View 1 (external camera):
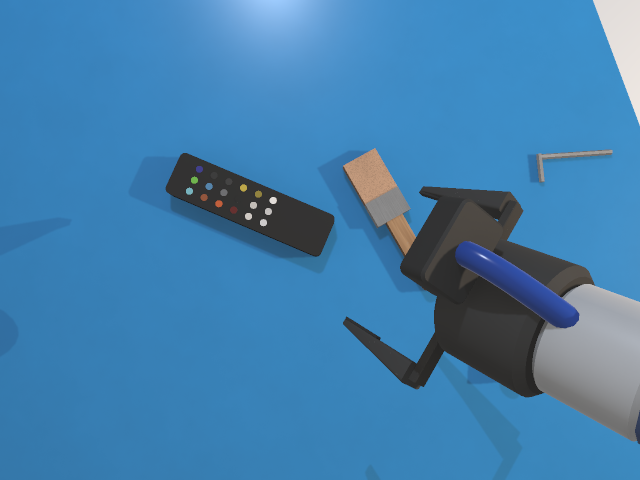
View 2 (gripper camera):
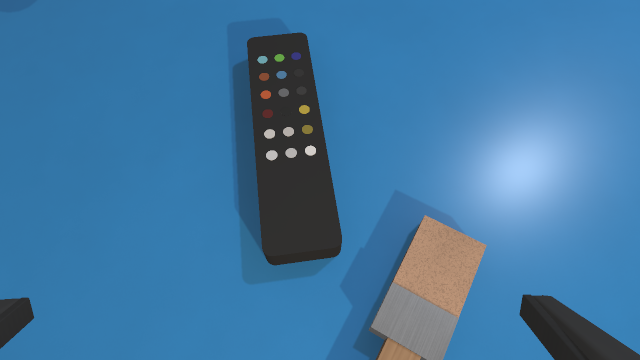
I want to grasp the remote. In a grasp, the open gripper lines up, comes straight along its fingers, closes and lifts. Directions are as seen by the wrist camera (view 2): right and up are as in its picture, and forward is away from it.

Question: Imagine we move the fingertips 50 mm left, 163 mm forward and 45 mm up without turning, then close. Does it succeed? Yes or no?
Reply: No

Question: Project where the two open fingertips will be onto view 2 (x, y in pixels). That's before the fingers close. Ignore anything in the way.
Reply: (142, 154) and (311, 152)

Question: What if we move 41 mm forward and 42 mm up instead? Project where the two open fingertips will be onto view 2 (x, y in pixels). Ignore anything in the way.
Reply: (124, 137) and (456, 134)

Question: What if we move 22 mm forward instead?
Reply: (91, 281) and (479, 278)
